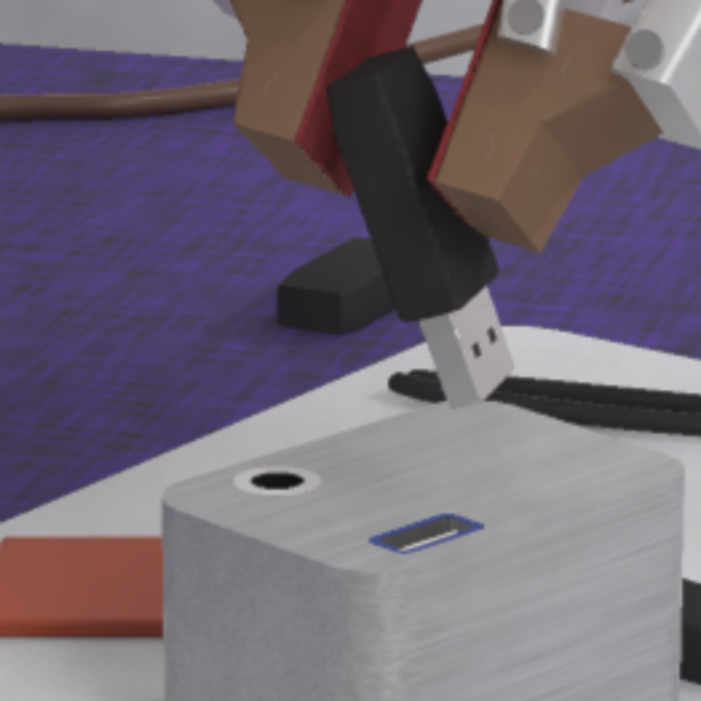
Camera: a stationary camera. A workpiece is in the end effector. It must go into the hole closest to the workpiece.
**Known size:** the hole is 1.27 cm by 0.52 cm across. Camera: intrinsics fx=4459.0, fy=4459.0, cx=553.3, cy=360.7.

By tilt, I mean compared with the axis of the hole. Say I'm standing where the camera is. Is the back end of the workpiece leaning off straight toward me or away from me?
Away
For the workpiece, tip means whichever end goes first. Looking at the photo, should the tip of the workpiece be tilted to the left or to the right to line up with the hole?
To the left.
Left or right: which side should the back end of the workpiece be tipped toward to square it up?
Right
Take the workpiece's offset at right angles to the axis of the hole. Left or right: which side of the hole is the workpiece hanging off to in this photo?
right
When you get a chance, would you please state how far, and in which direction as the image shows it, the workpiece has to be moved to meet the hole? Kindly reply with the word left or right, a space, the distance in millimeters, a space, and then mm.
left 6.9 mm
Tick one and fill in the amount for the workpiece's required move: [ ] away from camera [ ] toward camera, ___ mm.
Away from camera, 4.0 mm
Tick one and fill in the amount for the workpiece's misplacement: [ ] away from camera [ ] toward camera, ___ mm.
Toward camera, 4.0 mm
